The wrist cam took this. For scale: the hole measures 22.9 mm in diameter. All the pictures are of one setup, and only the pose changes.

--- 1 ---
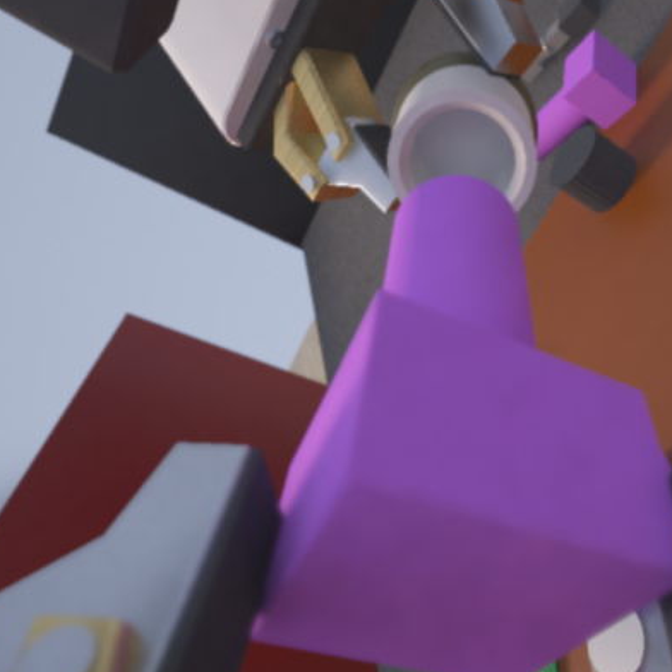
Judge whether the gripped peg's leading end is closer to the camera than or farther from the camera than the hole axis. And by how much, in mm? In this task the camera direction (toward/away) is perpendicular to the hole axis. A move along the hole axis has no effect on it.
Farther, 0.4 mm

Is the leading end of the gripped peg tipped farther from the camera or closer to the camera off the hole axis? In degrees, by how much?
Closer, 2°
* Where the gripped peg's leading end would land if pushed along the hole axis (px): (461, 169)
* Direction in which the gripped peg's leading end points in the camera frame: [0.00, -0.68, 0.73]
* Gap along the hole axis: 28.1 mm

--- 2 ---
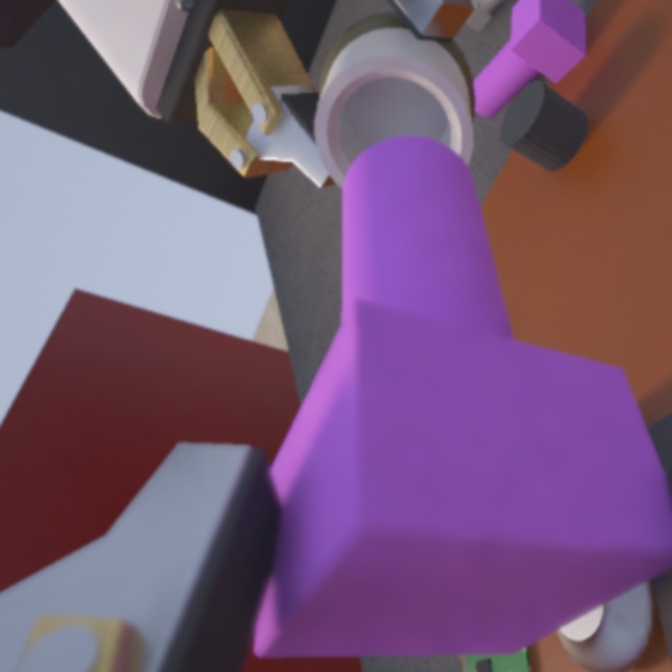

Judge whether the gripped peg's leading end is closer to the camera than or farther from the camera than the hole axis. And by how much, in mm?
Closer, 2.5 mm

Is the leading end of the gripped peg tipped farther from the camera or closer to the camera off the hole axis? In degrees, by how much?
Closer, 5°

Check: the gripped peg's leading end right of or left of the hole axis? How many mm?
Right, 3.5 mm
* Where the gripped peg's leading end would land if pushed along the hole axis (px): (413, 130)
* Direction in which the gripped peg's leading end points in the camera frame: [-0.12, -0.76, 0.63]
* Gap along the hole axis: 26.3 mm

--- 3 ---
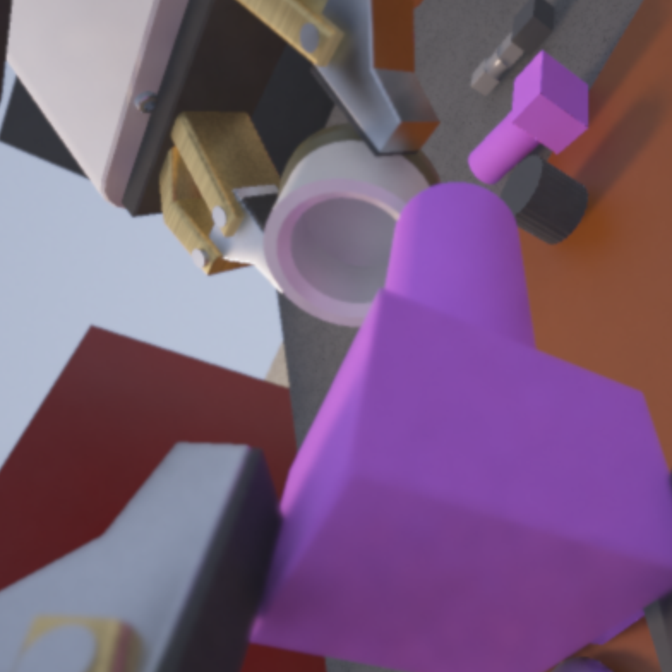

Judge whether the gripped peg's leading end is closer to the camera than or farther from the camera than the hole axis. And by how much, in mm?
Closer, 8.9 mm

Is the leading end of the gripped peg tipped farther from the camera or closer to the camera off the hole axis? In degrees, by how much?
0°

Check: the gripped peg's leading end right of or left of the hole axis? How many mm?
Right, 18.4 mm
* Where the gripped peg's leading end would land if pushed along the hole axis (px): (456, 234)
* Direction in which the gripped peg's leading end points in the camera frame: [0.00, -0.66, 0.75]
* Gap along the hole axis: 2.3 mm

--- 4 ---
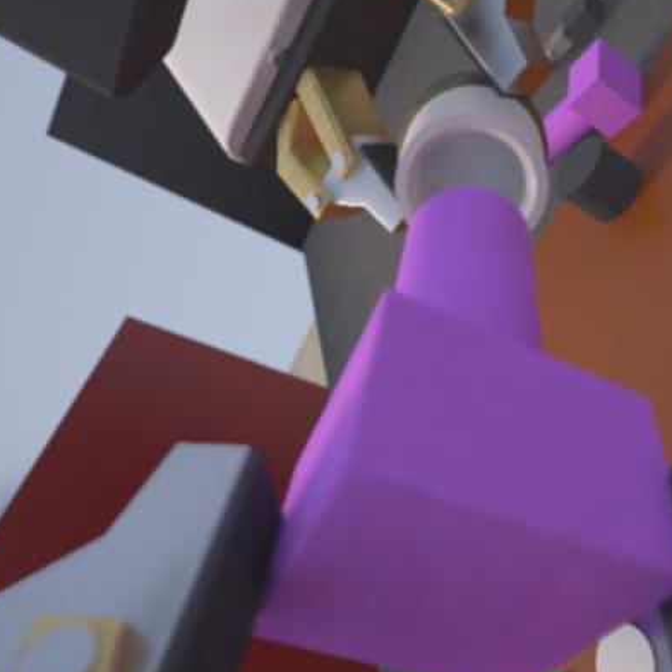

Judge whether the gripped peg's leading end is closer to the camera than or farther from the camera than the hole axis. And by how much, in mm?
0.0 mm

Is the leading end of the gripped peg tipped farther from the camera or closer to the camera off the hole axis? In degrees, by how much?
0°

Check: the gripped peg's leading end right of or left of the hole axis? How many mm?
0.0 mm
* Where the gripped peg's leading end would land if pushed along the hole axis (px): (471, 191)
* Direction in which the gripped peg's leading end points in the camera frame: [0.04, -0.65, 0.76]
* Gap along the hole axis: 22.2 mm
